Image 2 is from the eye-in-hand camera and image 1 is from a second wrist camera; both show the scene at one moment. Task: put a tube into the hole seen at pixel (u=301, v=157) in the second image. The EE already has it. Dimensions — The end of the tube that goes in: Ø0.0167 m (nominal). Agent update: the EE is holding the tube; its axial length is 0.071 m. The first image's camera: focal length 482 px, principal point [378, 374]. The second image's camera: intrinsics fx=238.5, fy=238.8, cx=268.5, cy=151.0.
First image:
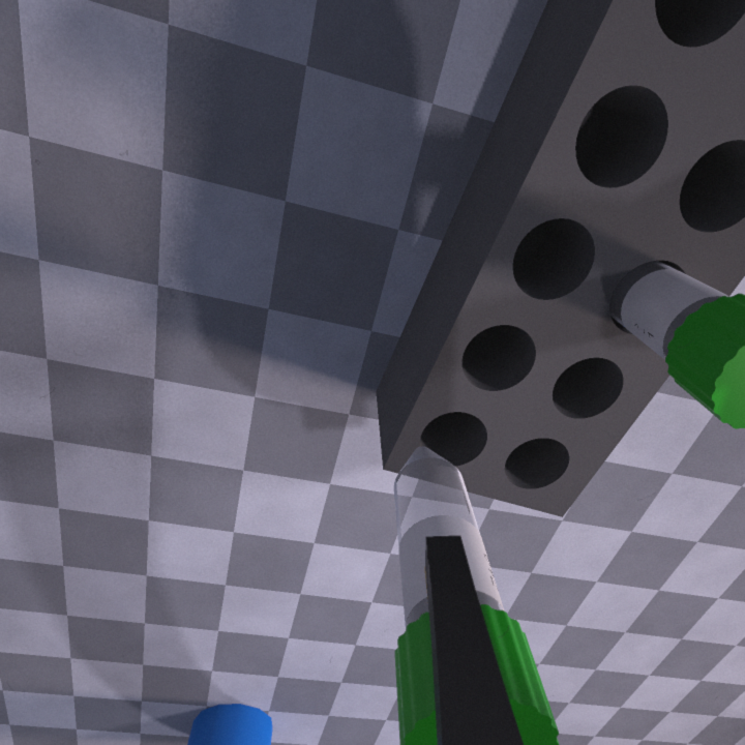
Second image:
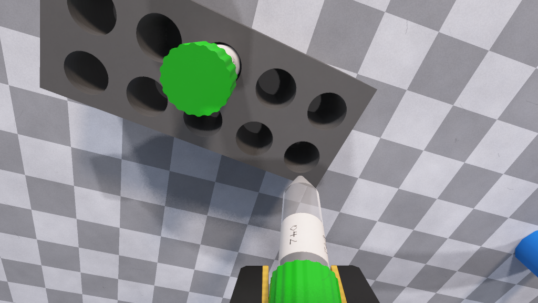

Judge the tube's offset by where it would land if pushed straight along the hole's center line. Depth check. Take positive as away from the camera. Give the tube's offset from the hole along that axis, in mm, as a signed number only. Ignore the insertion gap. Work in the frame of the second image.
+9.1
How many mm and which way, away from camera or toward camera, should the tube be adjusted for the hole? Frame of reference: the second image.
9.1 mm toward the camera.
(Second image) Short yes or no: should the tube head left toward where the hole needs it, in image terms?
No
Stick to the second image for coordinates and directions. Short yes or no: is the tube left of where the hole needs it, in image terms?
Yes
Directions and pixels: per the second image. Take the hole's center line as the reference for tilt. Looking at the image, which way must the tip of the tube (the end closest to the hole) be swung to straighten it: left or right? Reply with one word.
left
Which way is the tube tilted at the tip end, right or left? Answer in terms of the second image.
Right
